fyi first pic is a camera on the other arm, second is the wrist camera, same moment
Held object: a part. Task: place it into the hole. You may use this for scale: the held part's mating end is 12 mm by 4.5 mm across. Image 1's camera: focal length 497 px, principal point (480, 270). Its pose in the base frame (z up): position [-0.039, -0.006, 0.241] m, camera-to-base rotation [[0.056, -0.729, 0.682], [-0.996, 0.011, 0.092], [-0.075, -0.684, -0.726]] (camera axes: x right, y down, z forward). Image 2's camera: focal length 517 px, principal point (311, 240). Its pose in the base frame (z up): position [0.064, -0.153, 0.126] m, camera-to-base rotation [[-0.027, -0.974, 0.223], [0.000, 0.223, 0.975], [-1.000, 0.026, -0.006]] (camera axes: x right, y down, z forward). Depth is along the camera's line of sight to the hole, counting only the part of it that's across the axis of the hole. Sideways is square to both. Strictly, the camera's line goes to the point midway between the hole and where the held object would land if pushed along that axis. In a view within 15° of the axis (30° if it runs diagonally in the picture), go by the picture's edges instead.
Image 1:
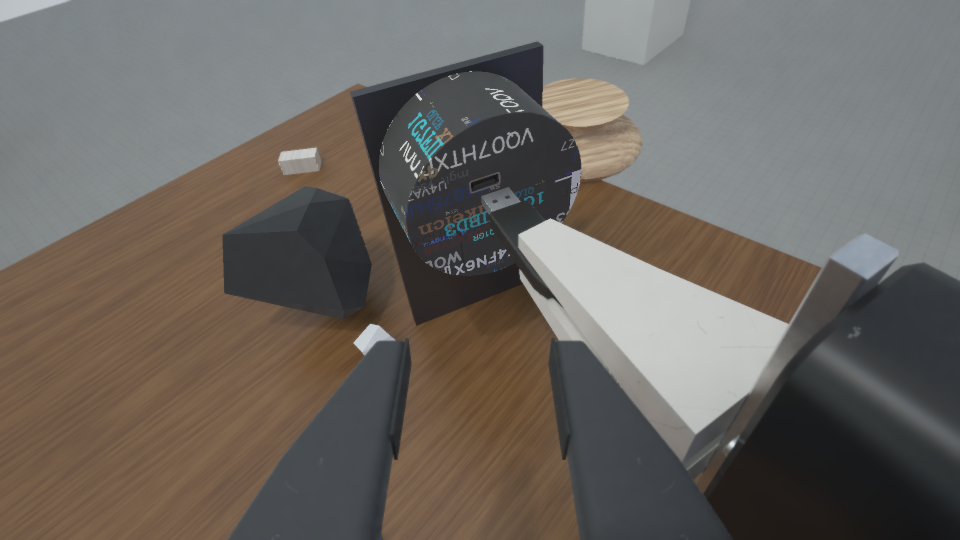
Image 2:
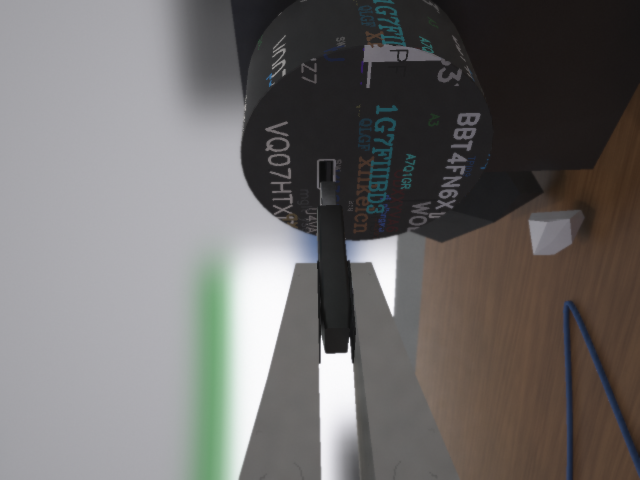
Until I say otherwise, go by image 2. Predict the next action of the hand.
It's lined up and straight, so push it straight in.

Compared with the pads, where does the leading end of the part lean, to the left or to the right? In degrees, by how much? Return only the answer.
1° left
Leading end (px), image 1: (495, 195)
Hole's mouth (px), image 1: (484, 182)
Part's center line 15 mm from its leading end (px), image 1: (512, 217)
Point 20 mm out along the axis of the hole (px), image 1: (506, 210)
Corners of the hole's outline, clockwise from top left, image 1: (470, 182), (498, 173), (498, 182), (471, 192)
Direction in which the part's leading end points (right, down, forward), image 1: [-0.40, -0.65, 0.65]
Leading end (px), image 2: (327, 194)
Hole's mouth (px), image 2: (326, 174)
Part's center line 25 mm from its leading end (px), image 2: (331, 255)
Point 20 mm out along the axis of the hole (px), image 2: (328, 218)
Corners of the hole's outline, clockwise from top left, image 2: (319, 160), (333, 160), (332, 187), (319, 187)
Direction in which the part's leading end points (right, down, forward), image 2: [-0.02, -0.77, 0.64]
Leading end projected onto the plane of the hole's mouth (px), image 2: (326, 174)
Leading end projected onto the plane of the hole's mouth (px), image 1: (485, 182)
